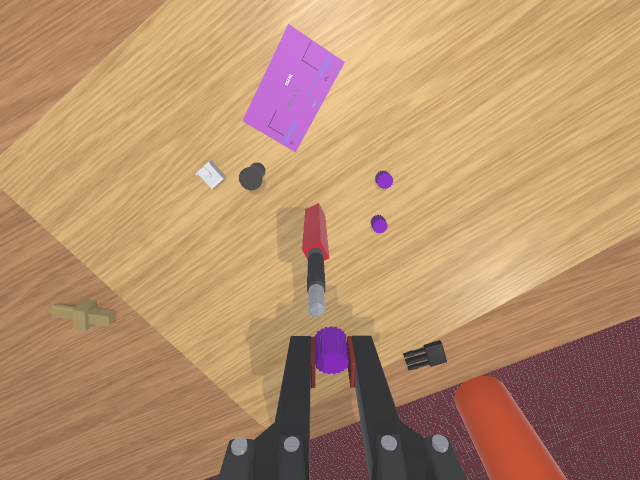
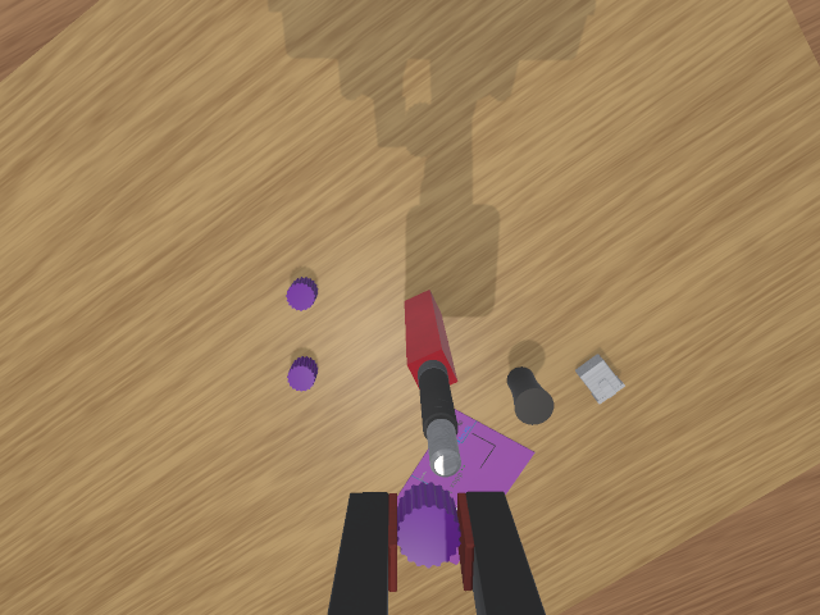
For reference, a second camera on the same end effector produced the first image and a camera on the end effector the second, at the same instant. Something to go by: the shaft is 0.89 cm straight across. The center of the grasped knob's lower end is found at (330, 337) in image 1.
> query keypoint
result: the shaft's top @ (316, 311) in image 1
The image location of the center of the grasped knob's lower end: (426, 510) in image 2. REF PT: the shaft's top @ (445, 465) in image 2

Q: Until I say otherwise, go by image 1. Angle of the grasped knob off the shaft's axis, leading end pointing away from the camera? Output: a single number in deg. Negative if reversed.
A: -10

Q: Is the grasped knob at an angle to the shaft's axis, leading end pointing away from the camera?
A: No

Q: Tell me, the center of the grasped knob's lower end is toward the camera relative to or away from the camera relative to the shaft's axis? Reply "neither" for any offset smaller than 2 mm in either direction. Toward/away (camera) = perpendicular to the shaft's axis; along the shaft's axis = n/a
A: neither
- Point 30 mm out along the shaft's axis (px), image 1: (316, 350)
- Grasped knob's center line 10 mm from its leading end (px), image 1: (331, 354)
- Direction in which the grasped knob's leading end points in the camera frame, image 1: [-0.03, -0.54, 0.84]
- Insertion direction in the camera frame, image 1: [-0.02, -0.38, 0.92]
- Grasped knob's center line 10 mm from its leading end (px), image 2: (428, 527)
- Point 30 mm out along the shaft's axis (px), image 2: (455, 529)
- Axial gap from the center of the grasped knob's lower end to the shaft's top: 2.15 cm
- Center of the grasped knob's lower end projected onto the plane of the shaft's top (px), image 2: (423, 467)
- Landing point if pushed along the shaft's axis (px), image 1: (328, 310)
